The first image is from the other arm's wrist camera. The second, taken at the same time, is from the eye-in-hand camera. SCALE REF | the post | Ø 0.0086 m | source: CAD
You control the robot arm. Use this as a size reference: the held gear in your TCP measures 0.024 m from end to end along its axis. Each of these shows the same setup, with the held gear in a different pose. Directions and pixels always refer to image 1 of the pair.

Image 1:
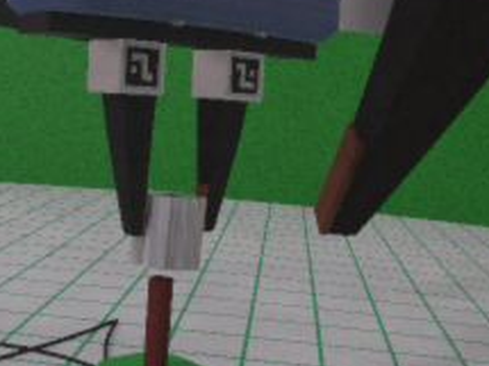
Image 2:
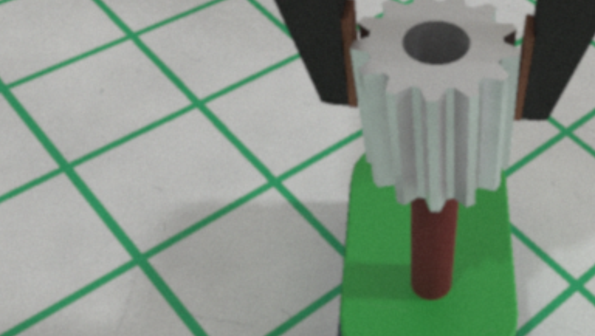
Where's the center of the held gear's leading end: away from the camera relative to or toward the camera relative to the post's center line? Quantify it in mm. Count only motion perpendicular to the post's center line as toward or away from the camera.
1.5 mm toward

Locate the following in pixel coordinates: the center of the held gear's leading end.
(164, 264)

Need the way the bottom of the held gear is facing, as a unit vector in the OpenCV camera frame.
[-0.08, 0.96, 0.26]

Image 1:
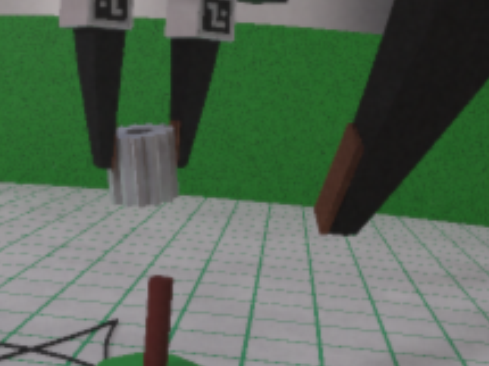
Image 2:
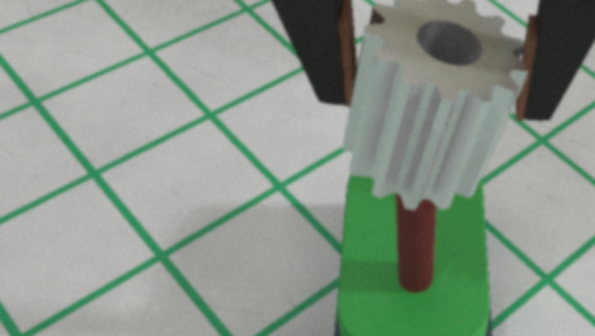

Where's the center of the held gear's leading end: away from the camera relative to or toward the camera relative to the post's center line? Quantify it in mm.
9.0 mm away

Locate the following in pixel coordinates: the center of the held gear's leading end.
(144, 197)

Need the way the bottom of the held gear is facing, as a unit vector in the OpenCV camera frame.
[0.10, 0.90, 0.42]

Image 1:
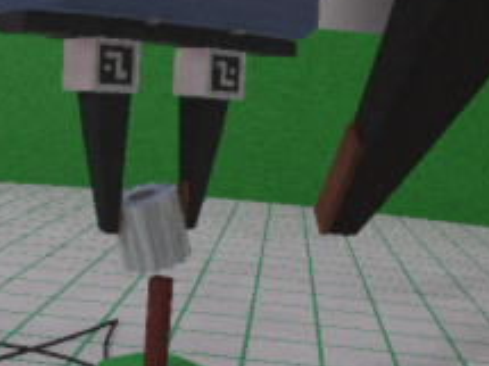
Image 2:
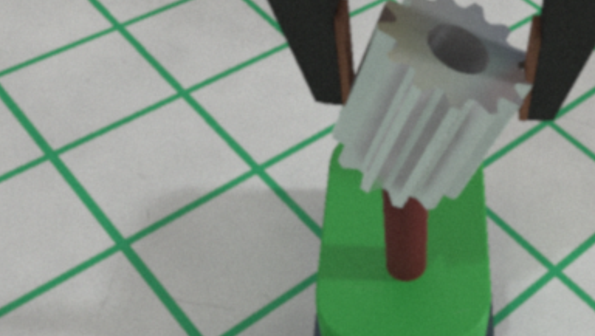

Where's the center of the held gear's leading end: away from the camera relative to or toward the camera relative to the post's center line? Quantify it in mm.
2.1 mm away

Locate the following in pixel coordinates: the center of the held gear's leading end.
(157, 259)

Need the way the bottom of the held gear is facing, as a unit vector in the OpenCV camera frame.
[0.25, 0.86, 0.44]

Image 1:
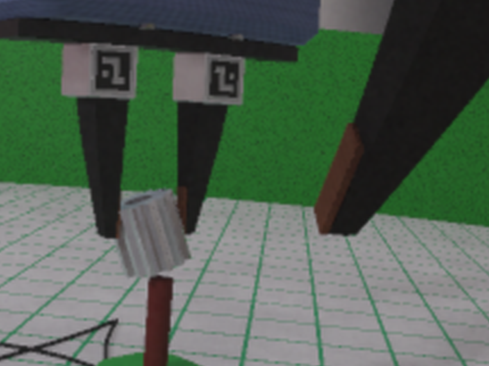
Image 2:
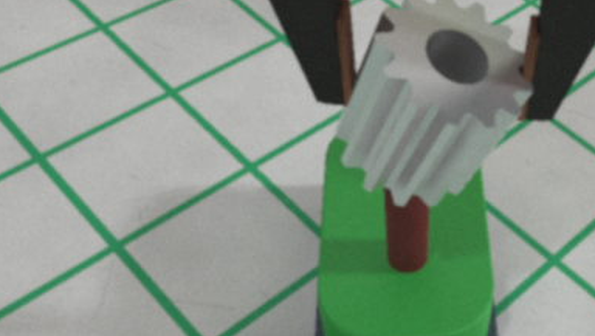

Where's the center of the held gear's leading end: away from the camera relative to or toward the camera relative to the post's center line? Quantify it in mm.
1.7 mm away

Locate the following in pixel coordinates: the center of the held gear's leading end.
(157, 264)

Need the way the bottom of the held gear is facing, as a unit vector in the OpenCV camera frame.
[0.30, 0.90, 0.32]
